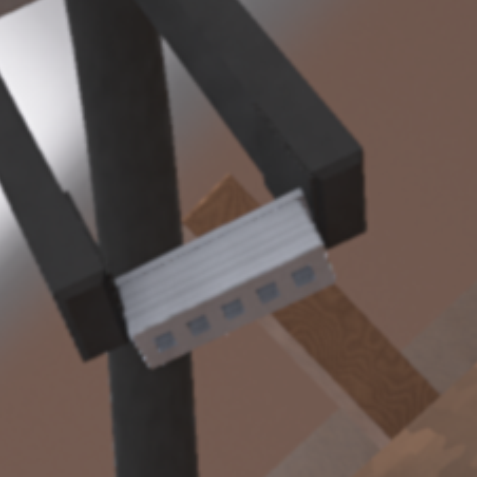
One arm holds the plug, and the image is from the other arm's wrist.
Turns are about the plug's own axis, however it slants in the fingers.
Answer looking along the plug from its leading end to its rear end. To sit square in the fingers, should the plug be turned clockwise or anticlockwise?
clockwise
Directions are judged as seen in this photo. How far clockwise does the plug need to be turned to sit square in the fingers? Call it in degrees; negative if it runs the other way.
8.3
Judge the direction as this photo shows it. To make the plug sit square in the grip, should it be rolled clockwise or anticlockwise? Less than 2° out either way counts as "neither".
clockwise
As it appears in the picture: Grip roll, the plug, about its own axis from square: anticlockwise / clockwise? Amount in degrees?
8.3° anticlockwise
